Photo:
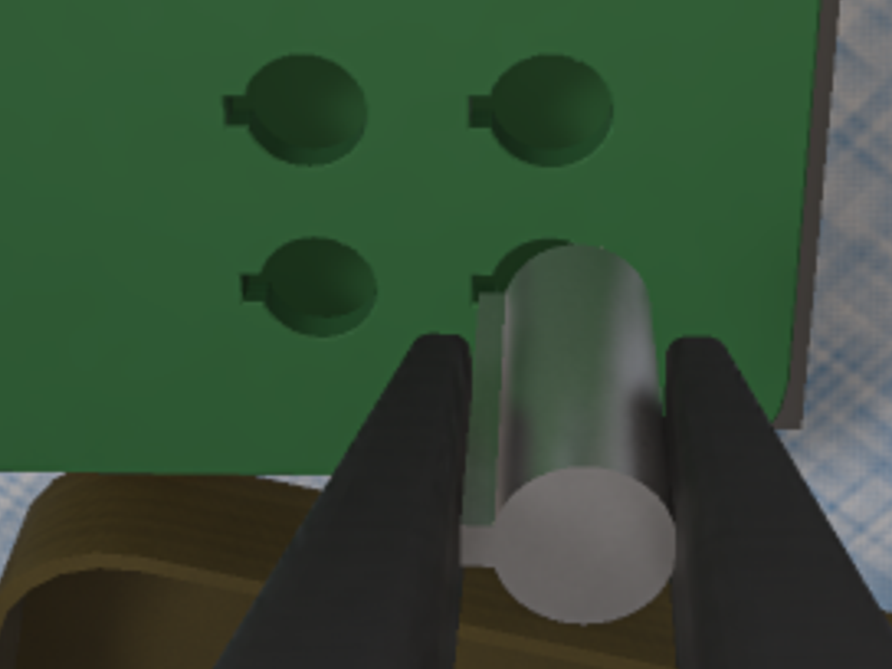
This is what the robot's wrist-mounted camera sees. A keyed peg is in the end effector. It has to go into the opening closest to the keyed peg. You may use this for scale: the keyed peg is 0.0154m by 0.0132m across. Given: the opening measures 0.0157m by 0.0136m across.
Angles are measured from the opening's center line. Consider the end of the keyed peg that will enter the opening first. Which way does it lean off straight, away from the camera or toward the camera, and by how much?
Away from the camera, 6°

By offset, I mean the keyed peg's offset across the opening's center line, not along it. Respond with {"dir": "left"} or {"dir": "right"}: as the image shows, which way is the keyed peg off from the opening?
{"dir": "right"}
